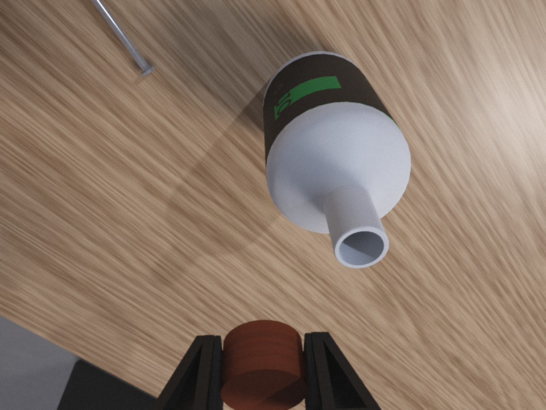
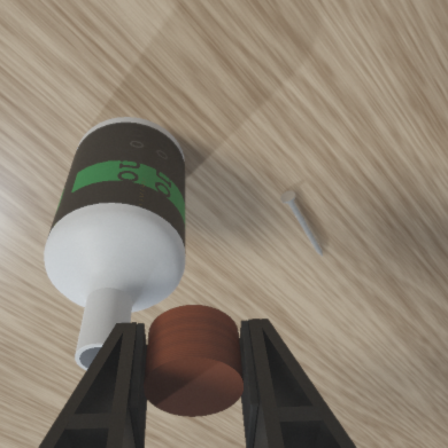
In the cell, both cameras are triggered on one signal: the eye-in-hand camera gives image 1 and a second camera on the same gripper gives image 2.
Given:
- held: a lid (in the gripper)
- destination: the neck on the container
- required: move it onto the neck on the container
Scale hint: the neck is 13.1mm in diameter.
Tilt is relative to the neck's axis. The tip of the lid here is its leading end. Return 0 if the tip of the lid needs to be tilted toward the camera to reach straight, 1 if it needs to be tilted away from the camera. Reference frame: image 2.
0
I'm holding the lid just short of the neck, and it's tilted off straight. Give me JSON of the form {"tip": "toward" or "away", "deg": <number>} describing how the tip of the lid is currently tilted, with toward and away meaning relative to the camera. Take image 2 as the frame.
{"tip": "away", "deg": 2}
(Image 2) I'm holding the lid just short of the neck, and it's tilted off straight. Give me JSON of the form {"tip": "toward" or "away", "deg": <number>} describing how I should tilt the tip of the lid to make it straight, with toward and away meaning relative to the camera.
{"tip": "toward", "deg": 2}
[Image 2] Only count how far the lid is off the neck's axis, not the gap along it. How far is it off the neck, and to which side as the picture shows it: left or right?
21.1 mm to the right
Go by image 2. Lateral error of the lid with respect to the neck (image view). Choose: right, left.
Right
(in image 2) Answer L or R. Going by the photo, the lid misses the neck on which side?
R
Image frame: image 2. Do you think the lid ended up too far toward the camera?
Yes
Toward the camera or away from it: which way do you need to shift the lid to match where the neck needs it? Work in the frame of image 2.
Away
